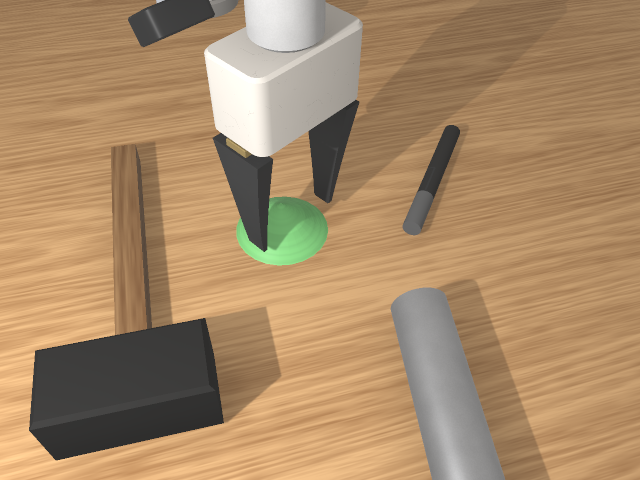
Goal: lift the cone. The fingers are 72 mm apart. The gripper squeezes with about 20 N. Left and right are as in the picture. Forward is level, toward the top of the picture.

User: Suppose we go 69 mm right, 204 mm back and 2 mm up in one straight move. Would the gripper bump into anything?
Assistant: Yes.
